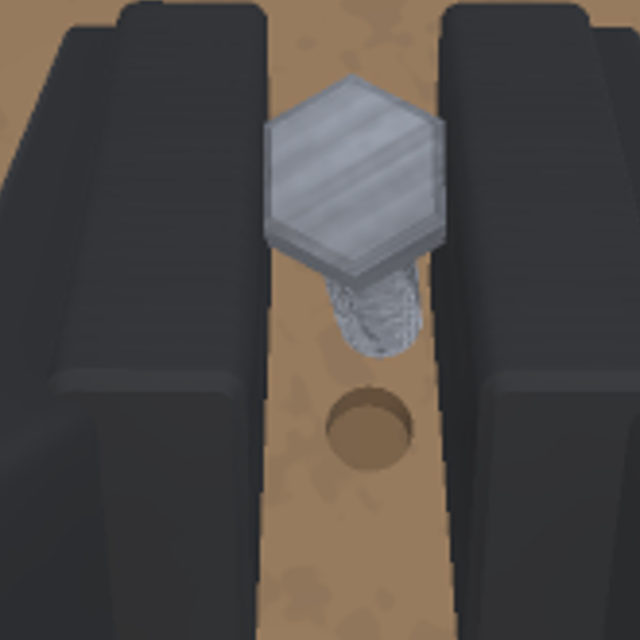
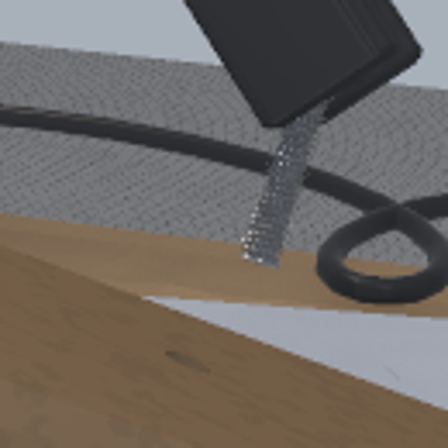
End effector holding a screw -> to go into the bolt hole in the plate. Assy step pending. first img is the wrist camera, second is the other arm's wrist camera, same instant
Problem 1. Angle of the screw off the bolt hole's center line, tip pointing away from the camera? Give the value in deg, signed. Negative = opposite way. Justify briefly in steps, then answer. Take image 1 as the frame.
If it were straight, the screw would be seen about 20° from end-on
It's seen about 12° from end-on
Its back end leans 20 - 12 = 8° toward the camera, so its tip points away from the camera
So: 8
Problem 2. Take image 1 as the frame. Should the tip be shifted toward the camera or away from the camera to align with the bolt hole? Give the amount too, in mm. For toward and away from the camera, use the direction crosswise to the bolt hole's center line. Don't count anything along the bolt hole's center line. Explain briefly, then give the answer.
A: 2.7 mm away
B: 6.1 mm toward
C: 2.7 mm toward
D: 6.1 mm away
Image 1: tip at (379, 317), bolt hole at (369, 428)
Image 2: tip at (258, 262), bolt hole at (188, 361)
Let g be the gap along the axis, d the offset away from image 1's camera, and s the offset to the right in image 1
s ≈ 0.0 mm
In image 1 it looks 6.4 mm out along the axis: 0.28 g + 0.96 d = 6.4
In image 2 it looks 13.1 mm out along the axis: 0.98 g - 0.06 d - 0.19 s = 13.1
Solving: g = 13.5 mm, d = 2.7 mm
So: C
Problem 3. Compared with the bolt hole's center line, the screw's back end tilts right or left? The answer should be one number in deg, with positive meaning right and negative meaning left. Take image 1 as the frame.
-3
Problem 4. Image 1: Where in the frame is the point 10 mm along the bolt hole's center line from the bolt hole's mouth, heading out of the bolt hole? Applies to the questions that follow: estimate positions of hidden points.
(373, 381)
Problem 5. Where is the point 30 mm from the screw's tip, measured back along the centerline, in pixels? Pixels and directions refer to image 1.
(352, 172)
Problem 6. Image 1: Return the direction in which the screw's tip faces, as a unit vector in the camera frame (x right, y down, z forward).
[0.06, 0.29, 0.96]
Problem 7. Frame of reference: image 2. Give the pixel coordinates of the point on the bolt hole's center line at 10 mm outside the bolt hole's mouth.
(224, 281)
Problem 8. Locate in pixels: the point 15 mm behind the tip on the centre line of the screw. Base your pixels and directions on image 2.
(299, 133)
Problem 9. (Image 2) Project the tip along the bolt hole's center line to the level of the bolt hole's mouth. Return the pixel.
(209, 372)
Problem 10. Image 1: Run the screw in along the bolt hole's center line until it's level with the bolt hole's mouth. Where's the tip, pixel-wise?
(373, 387)
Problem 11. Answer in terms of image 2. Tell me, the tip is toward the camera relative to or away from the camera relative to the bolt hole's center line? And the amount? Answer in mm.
Toward, 0.8 mm
